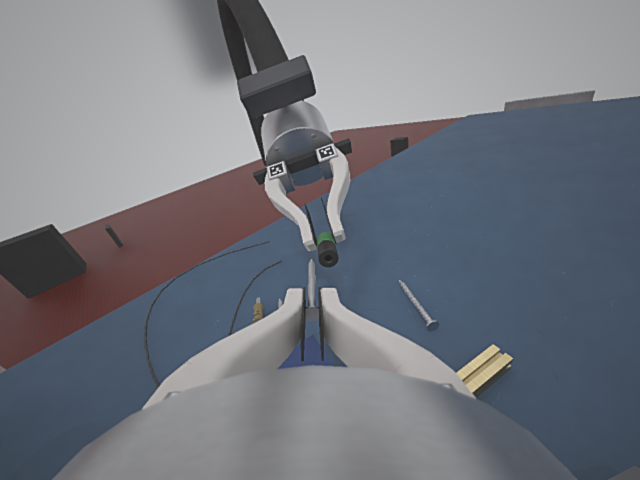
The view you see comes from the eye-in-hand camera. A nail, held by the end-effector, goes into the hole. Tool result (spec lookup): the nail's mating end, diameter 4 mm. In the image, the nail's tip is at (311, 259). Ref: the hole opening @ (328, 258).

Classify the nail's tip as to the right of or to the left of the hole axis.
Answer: left
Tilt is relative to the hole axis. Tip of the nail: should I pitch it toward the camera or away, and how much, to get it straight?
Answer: Away, 7°
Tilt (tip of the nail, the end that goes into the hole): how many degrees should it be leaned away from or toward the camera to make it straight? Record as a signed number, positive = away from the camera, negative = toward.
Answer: 7°
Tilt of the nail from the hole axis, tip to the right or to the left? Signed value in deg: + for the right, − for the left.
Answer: 1
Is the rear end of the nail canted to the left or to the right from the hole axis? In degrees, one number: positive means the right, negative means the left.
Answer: -1
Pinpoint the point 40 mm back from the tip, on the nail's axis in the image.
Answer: (312, 301)
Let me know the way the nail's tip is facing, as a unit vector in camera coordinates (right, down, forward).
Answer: [-0.04, -0.45, 0.89]
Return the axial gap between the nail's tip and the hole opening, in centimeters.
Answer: 0.2 cm
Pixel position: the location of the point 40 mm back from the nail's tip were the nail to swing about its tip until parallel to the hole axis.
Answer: (311, 293)
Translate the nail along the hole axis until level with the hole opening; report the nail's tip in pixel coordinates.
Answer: (311, 258)
